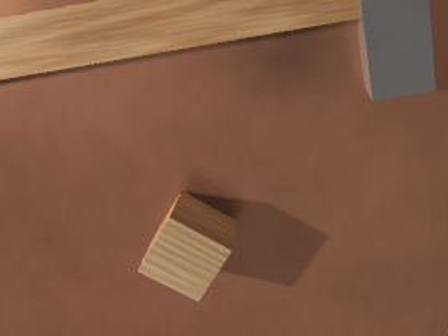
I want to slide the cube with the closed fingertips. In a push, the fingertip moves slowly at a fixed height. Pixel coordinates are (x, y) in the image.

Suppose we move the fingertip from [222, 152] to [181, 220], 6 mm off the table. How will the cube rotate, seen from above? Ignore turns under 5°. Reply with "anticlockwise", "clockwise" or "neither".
anticlockwise
